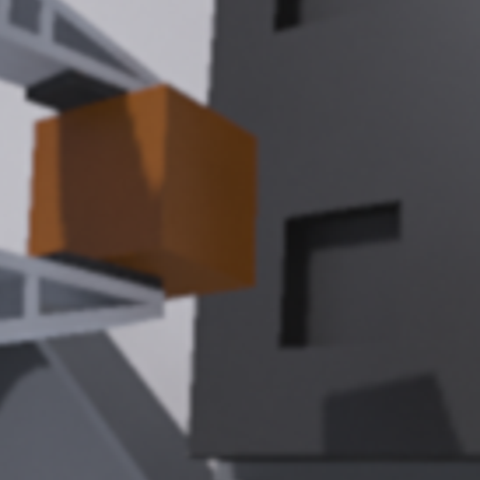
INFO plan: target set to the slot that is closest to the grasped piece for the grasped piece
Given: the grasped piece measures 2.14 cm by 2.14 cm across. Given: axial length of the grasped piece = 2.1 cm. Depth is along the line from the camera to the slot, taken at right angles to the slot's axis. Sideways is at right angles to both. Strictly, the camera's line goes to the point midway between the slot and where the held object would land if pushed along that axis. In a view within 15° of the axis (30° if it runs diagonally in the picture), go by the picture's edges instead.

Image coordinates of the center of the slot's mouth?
[338, 275]

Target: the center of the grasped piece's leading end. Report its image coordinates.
[190, 223]

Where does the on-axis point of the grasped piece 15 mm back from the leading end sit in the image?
[124, 193]

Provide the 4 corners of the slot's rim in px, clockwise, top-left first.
[284, 217], [401, 199], [397, 341], [278, 349]

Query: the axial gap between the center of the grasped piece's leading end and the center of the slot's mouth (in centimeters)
3.95

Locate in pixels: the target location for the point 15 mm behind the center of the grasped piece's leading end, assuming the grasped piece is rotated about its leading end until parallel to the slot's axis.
[113, 197]

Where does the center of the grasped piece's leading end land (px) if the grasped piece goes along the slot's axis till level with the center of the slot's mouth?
[349, 280]

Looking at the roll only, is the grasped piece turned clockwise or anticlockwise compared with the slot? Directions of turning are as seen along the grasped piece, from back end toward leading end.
anticlockwise

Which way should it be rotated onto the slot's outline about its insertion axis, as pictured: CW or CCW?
CW

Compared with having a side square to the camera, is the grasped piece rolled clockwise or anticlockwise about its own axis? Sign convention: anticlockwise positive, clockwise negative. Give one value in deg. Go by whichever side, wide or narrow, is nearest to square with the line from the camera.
30

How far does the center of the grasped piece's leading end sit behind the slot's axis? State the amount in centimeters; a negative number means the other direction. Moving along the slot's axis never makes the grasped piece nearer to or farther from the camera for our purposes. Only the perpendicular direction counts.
-0.24

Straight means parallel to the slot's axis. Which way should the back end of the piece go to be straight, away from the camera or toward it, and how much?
Away from the camera, 6 degrees.

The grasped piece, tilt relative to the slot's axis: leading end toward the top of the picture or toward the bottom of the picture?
down

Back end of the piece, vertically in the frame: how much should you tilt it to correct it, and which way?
4°, down

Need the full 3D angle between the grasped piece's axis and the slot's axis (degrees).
7
